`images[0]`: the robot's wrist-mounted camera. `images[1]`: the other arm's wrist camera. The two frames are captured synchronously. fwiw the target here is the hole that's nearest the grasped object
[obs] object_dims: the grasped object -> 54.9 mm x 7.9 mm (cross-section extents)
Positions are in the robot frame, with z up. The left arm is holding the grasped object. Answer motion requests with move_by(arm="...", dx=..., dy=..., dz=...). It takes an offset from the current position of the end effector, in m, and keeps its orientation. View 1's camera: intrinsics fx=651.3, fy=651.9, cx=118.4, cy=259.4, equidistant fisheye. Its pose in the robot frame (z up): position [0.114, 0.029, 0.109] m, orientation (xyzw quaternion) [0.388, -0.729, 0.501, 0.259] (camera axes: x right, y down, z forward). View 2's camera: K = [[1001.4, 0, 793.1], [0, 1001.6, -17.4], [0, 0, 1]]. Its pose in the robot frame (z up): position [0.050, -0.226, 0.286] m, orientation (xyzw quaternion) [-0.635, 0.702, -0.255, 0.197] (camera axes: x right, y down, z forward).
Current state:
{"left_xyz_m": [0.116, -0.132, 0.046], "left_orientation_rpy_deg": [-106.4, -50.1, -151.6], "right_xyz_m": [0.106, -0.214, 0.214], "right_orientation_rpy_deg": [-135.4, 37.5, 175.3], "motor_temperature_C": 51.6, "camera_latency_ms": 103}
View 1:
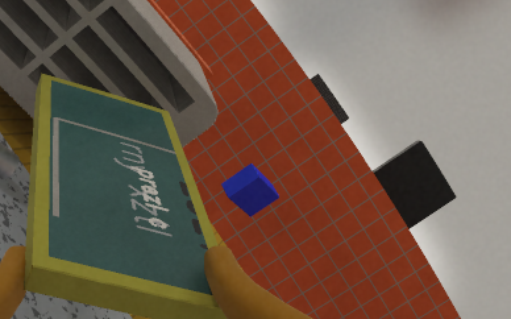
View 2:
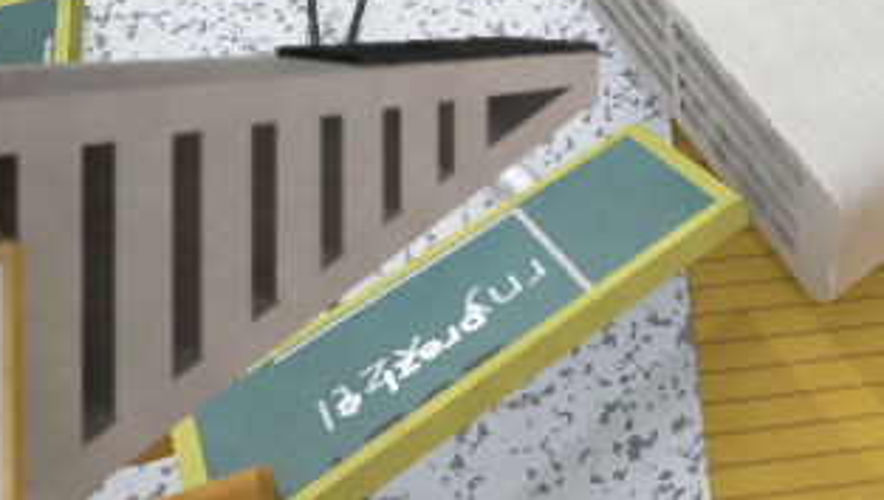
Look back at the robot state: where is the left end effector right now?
[0.116, -0.132, 0.046]
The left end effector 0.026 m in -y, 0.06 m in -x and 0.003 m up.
move_by(arm="left", dx=-0.060, dy=-0.026, dz=0.003)
